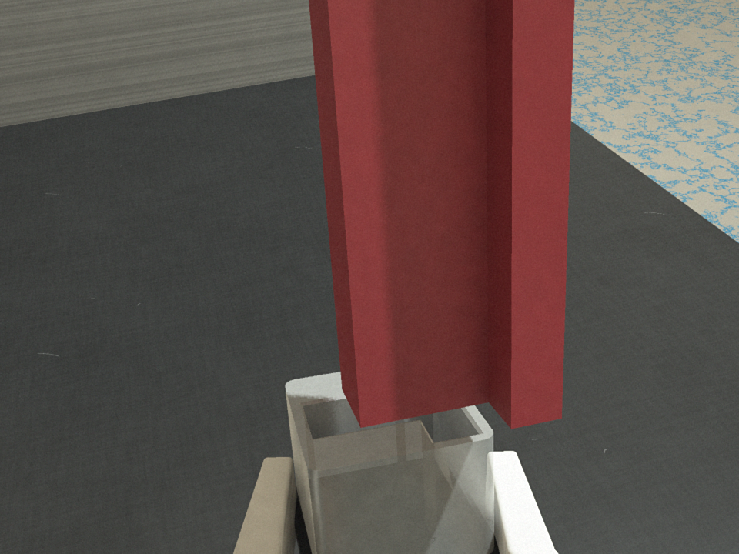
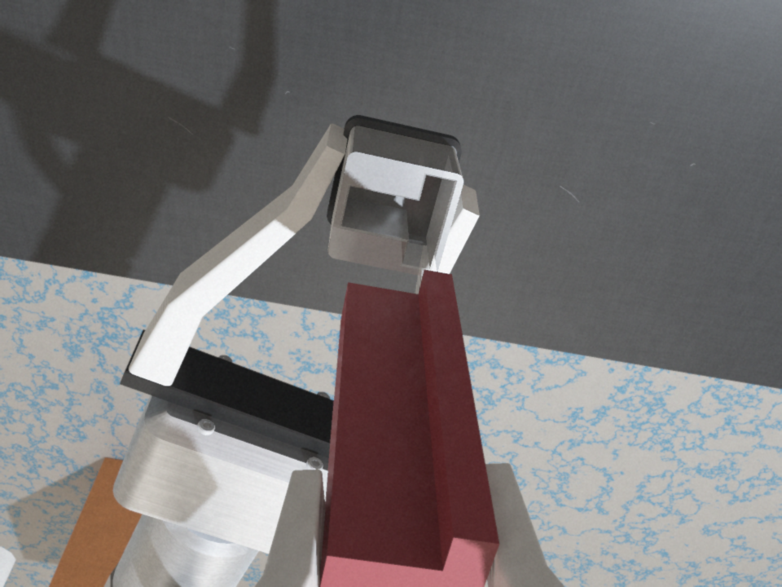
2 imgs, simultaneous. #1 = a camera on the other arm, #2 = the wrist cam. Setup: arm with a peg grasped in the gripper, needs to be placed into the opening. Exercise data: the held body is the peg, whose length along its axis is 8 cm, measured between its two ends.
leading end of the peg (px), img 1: (437, 391)
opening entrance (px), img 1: (381, 406)
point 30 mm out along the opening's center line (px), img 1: (369, 215)
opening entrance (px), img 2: (394, 217)
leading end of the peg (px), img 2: (392, 308)
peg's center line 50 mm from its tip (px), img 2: (397, 451)
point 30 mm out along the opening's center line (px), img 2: (396, 277)
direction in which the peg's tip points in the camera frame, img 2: [-0.01, -0.47, 0.88]
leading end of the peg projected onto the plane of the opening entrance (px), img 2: (392, 285)
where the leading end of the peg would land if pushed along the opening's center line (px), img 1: (439, 466)
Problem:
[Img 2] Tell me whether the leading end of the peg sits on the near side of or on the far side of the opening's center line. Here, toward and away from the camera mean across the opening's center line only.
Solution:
far side
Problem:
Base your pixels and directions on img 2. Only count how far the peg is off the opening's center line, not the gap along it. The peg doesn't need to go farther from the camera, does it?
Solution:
No, it doesn't.
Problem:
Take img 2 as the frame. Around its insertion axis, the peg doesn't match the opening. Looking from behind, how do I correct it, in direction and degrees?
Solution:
Clockwise by 2°
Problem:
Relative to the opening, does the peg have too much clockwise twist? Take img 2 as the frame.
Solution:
No.
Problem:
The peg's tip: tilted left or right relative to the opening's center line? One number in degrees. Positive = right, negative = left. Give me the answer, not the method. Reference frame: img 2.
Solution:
0
